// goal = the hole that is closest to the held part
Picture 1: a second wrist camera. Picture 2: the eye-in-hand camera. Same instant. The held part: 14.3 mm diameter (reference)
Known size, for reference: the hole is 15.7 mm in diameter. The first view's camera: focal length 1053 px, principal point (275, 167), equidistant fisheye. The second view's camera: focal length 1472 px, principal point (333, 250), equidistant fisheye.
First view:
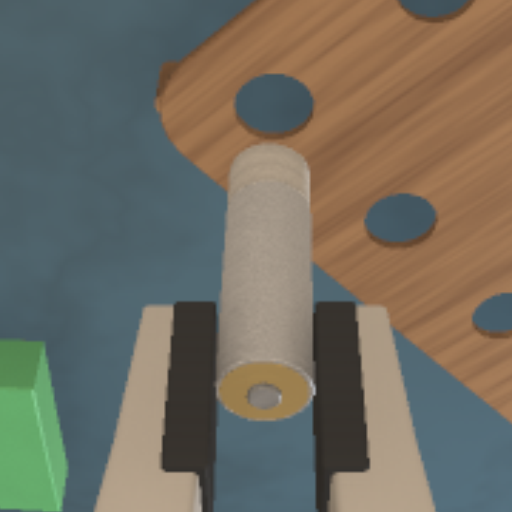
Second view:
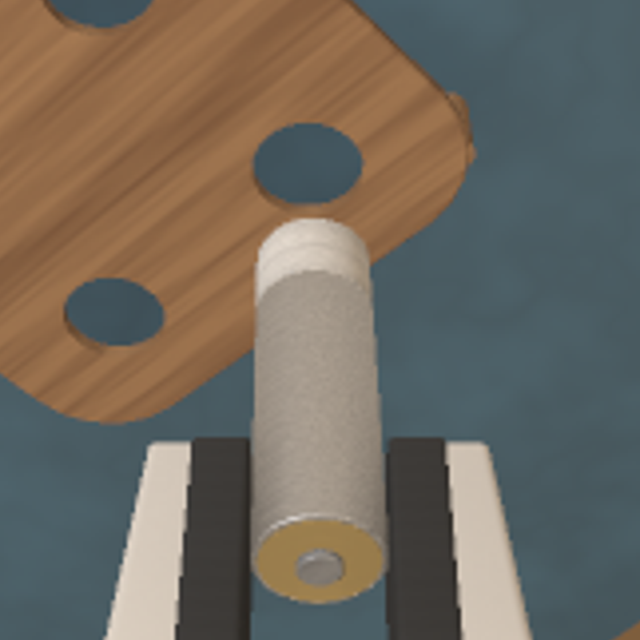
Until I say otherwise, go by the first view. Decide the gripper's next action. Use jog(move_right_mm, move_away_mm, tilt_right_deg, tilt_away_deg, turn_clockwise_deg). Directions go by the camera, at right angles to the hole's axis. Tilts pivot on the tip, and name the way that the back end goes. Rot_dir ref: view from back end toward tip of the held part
jog(0.8, -0.1, 1, 0, 0)
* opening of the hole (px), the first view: (274, 107)
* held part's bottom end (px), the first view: (269, 174)
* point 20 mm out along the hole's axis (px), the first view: (274, 171)
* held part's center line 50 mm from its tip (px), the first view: (264, 392)
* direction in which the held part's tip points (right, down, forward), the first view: [0.01, -0.62, 0.78]
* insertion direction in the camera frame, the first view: [0.00, -0.62, 0.79]
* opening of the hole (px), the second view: (307, 169)
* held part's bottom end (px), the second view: (313, 261)
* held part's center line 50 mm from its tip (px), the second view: (319, 562)
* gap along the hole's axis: 20.7 mm
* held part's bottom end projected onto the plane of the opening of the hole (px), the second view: (313, 169)
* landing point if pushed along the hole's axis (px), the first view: (269, 107)

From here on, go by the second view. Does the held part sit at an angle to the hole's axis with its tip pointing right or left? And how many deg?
left, 1°

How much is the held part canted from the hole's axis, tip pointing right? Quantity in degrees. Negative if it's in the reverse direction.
-1
